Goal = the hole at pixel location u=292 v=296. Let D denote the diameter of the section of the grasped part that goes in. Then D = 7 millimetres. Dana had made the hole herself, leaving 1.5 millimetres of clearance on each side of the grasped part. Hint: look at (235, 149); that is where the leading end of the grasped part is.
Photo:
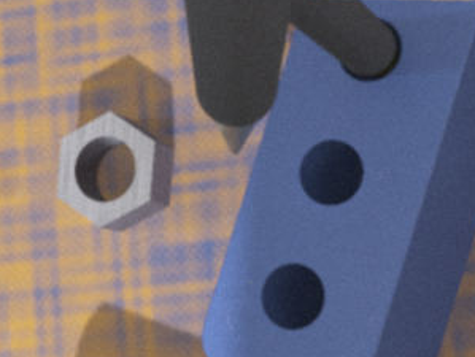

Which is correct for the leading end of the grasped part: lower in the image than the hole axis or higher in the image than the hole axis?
higher
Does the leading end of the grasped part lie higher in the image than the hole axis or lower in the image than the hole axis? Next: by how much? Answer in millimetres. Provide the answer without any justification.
18 mm higher
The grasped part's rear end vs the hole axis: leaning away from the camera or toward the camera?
toward
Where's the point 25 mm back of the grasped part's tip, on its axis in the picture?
(236, 114)
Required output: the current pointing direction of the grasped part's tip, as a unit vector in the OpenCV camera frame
[-0.03, 0.13, 0.99]
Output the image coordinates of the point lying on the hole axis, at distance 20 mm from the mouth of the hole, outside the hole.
(250, 290)
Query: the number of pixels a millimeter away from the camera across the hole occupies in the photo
6.4
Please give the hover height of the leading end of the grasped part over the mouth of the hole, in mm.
30
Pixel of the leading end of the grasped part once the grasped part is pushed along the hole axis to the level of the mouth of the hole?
(299, 176)
